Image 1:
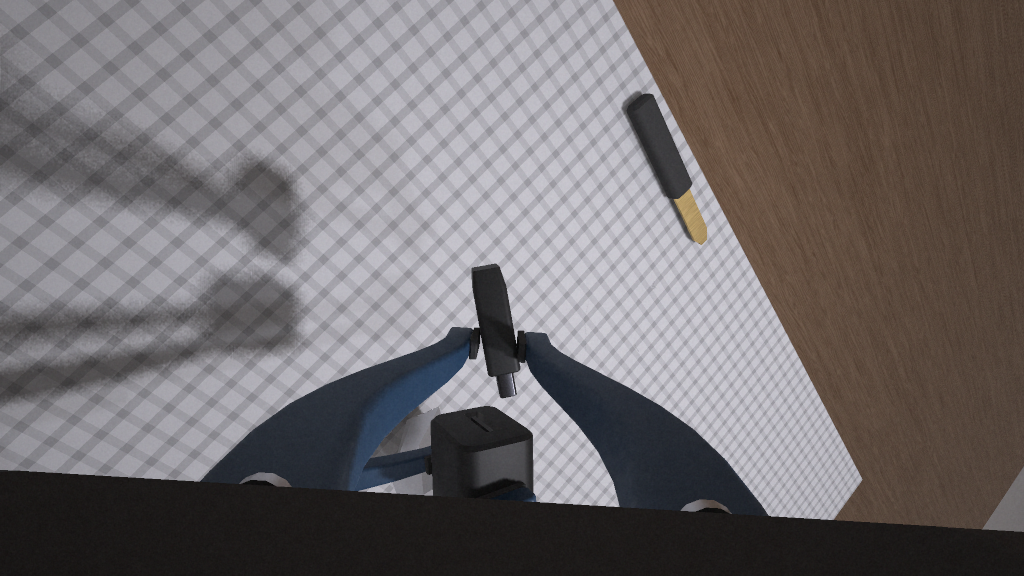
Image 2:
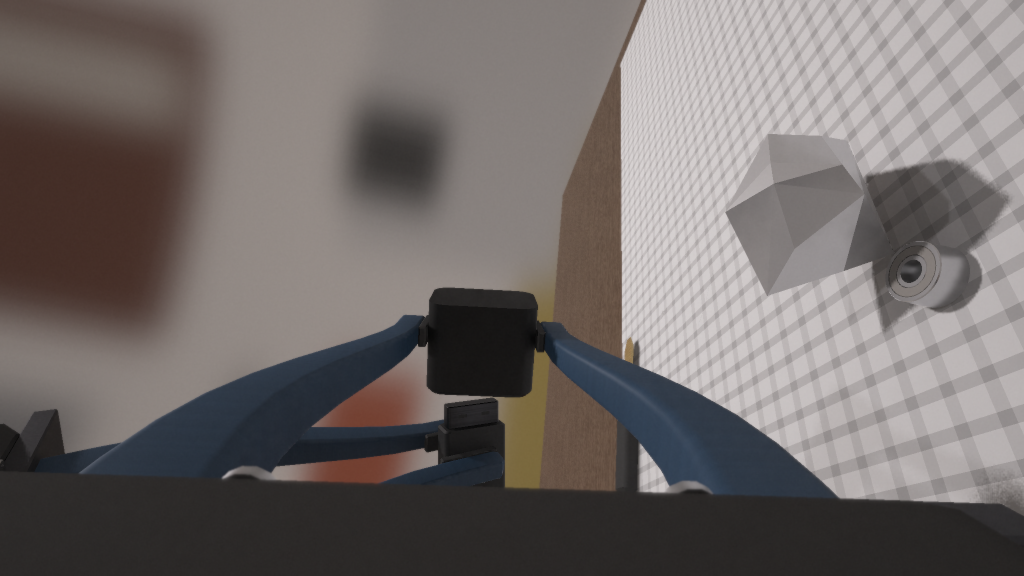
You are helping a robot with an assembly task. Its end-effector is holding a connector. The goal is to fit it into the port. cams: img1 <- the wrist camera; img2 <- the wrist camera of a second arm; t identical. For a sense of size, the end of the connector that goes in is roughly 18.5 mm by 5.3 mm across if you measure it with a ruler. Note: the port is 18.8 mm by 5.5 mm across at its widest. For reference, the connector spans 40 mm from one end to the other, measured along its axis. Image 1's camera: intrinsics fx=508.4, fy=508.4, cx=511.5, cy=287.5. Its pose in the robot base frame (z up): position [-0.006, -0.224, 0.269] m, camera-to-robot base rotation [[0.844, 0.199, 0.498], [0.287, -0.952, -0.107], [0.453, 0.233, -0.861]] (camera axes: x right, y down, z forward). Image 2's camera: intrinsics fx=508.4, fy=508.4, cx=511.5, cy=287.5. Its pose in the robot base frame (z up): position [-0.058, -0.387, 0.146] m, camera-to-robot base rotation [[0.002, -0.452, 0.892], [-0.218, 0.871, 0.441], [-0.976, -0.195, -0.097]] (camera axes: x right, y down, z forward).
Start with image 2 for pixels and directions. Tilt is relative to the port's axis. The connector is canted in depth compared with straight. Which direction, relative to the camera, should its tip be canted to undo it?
Toward the camera

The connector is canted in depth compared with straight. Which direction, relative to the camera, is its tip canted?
Away from the camera

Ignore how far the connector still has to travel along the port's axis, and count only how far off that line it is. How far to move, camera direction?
6.9 mm toward the camera.

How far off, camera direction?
6.9 mm too far from the camera.

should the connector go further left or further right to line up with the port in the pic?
further right

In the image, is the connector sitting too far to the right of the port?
No

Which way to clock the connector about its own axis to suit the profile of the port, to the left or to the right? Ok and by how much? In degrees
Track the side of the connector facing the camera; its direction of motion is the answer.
Left, 22.4°

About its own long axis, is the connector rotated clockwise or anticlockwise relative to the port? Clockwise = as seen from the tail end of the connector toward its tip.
Clockwise

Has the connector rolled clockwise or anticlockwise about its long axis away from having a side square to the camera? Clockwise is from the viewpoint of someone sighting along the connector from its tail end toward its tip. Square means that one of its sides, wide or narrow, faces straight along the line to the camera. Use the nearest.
Clockwise

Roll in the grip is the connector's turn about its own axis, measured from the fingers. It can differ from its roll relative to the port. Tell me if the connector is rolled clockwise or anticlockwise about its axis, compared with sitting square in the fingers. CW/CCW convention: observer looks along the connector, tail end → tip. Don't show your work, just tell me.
Anticlockwise
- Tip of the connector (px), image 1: (506, 388)
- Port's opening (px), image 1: (482, 421)
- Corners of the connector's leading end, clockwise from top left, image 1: (496, 381), (511, 378), (517, 395), (500, 399)
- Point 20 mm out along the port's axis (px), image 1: (480, 361)
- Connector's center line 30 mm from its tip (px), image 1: (490, 297)
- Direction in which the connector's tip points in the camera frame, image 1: [0.17, 0.98, 0.12]
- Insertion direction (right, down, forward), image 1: [0.02, 0.99, 0.11]
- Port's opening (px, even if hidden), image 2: (485, 380)
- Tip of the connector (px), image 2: (471, 402)
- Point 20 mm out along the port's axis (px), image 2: (482, 436)
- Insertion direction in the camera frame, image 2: [0.06, -0.98, -0.20]
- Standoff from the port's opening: 11.0 mm
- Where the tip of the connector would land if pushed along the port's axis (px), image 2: (472, 371)
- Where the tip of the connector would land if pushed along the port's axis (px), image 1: (506, 421)
